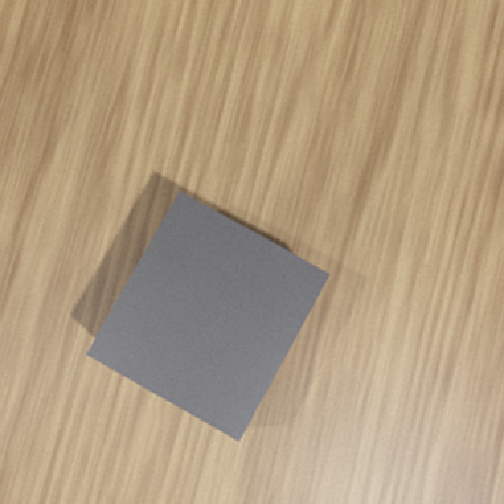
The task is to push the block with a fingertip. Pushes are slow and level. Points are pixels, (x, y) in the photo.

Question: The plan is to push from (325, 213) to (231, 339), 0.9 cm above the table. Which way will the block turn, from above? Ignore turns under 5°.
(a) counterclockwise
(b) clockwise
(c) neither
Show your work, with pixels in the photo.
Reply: In the photo, it goes mostly down.
The center of mass is at (212, 318).
The push's line passes right of the center of mass.
Pushing down, right of the center of mass, turns it clockwise.
Answer: b
